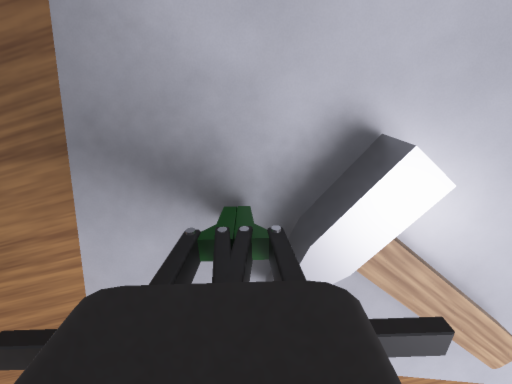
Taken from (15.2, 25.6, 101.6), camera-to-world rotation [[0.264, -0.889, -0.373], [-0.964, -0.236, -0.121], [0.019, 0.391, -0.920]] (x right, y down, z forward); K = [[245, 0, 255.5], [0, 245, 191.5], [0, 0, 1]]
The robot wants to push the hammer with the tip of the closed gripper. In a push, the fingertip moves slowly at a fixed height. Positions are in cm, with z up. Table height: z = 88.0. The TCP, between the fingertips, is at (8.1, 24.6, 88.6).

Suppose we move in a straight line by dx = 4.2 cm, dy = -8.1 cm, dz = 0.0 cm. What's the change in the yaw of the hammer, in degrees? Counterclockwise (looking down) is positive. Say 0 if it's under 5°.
-22

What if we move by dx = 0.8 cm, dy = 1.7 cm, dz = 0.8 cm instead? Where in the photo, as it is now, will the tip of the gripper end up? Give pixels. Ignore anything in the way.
(209, 203)

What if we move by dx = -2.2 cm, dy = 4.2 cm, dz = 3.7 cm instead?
(137, 272)
